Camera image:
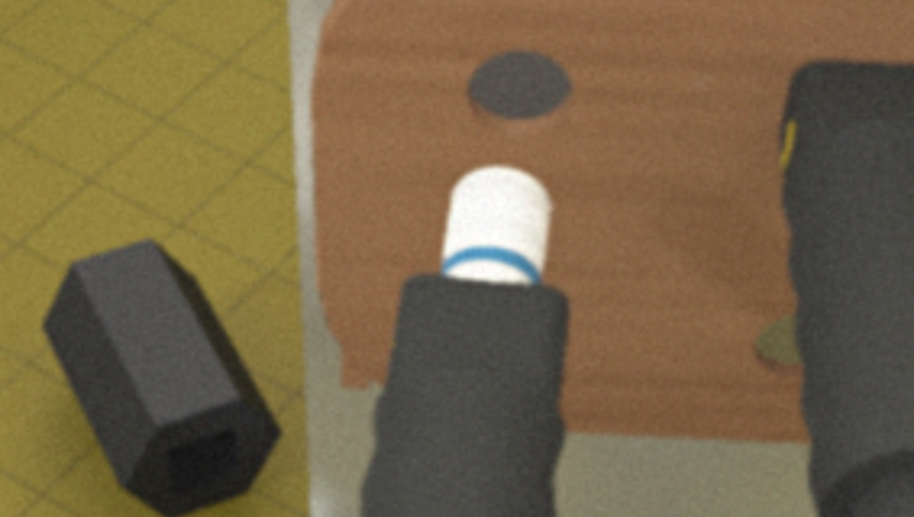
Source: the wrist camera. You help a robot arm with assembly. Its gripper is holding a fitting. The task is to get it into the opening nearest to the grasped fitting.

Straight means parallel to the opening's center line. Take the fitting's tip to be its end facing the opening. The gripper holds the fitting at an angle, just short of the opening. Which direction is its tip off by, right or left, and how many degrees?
Right, 5 degrees
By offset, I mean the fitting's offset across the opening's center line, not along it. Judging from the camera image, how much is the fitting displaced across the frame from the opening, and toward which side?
1.3 mm toward the left
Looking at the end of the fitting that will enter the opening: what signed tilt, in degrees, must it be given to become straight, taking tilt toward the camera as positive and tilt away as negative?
-8°
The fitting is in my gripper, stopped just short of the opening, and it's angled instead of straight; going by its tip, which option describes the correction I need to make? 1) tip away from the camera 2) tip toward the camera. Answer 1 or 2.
1
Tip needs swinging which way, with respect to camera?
Away from the camera.
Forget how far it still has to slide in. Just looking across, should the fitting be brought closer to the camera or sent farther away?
closer
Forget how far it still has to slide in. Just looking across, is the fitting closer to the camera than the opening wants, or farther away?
farther away
